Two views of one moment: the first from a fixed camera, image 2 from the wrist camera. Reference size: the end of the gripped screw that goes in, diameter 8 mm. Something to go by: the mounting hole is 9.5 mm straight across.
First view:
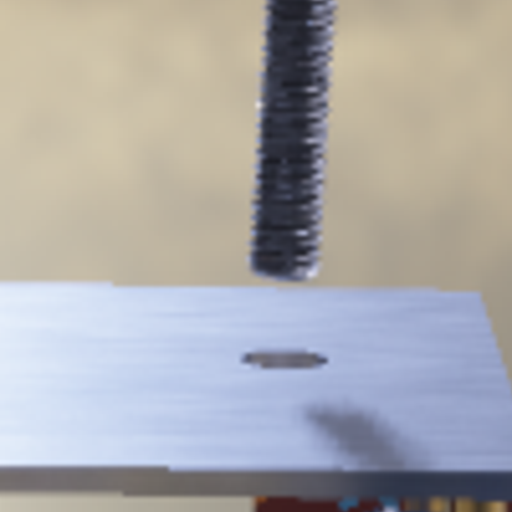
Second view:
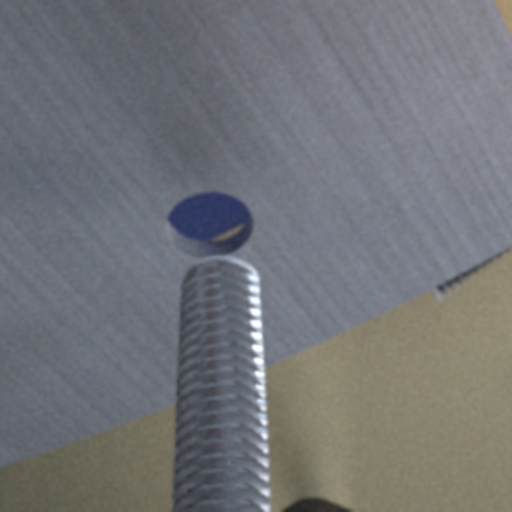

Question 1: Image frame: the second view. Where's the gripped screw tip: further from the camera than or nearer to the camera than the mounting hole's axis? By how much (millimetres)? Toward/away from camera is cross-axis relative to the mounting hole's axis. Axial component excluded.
1 mm nearer

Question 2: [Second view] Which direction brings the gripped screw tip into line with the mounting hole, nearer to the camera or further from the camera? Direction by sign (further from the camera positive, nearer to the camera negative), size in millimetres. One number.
1

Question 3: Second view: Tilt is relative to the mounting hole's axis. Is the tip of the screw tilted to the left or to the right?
The tip is tilted to the right.

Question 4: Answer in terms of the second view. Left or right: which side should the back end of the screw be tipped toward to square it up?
Right

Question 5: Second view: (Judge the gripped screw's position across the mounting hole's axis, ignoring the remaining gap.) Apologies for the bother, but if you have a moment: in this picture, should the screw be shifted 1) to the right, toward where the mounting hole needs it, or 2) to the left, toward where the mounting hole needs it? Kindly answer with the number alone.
2

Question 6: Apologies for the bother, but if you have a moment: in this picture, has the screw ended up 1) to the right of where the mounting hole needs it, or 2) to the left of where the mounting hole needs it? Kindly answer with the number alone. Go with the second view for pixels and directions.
1

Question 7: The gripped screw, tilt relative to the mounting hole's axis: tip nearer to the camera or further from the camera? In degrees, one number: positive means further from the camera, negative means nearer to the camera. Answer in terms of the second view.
-4

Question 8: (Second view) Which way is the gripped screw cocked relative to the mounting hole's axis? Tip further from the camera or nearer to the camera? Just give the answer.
Nearer

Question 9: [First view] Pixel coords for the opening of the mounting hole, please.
(284,359)

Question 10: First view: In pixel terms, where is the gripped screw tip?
(283,271)

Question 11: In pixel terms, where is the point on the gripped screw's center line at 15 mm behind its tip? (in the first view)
(291,139)

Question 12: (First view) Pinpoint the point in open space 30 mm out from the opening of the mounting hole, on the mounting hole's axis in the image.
(290,88)

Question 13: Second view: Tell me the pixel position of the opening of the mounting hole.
(209,226)

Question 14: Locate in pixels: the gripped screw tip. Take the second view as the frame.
(220,280)

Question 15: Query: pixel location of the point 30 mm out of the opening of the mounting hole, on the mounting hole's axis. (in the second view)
(228,444)

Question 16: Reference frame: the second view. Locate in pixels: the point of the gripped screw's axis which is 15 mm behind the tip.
(220,400)

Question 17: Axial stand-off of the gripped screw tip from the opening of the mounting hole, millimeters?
10 mm

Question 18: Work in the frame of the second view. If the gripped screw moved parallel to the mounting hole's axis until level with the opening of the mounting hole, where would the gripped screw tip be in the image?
(214,221)

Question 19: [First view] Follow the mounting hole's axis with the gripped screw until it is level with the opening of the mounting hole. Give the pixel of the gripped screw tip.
(281,357)

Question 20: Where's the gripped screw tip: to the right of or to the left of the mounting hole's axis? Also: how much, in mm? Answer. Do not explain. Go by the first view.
0 mm
